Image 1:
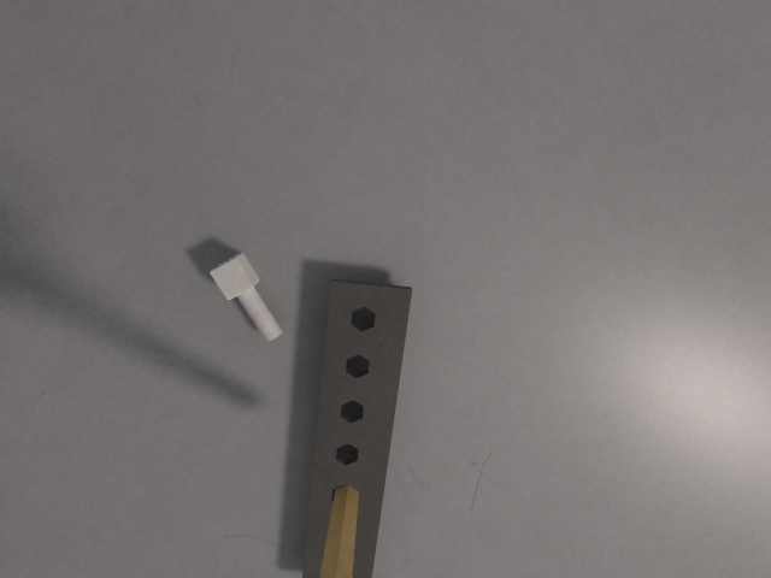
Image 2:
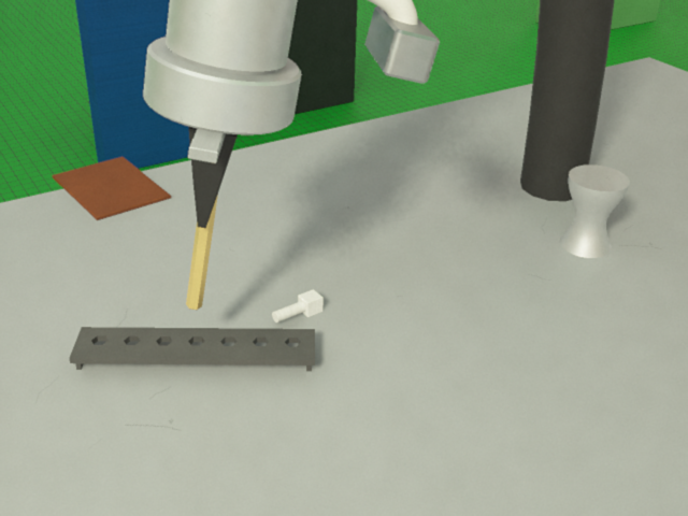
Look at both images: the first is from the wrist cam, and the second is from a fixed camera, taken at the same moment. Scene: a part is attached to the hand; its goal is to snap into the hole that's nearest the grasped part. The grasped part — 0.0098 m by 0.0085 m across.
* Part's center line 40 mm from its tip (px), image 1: (337, 569)
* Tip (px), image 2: (193, 306)
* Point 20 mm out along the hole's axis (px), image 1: (346, 485)

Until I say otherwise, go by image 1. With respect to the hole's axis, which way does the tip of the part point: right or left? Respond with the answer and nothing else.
Right

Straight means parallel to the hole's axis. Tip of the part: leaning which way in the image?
Right
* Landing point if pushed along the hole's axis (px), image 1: (347, 454)

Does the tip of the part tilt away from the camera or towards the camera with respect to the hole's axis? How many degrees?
Away, 10°
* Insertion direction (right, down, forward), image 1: [-0.07, -0.24, 0.97]
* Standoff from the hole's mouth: 2.64 cm

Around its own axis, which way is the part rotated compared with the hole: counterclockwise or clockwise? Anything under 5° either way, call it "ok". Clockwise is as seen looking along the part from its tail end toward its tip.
ok
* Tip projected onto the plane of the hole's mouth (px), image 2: (196, 341)
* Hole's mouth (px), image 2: (196, 341)
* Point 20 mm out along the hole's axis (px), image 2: (194, 314)
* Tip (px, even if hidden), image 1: (346, 496)
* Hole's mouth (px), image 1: (347, 454)
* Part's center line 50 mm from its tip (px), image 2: (203, 233)
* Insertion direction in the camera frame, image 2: [-0.02, 0.85, 0.53]
